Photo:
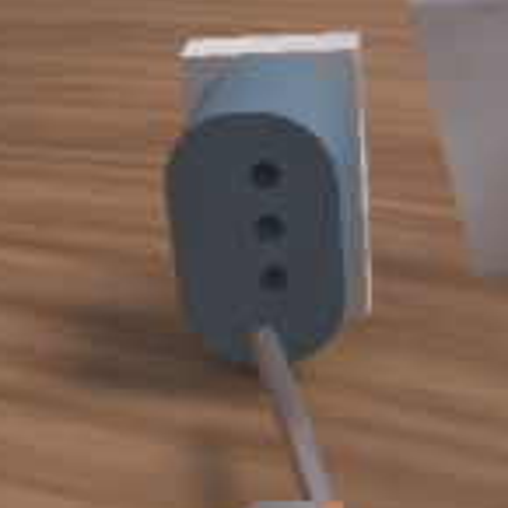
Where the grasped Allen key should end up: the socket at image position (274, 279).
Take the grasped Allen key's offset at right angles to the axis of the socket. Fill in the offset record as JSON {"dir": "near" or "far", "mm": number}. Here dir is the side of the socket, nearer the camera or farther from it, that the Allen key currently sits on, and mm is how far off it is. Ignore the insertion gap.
{"dir": "far", "mm": 3.3}
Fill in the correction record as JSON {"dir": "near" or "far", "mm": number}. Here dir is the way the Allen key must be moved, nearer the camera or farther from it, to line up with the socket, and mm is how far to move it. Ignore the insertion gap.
{"dir": "near", "mm": 3.3}
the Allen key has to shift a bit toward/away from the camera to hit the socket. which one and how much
toward, 3.3 mm
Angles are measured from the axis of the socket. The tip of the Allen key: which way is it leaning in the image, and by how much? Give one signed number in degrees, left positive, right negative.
17°
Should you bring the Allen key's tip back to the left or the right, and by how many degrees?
The right, 17°
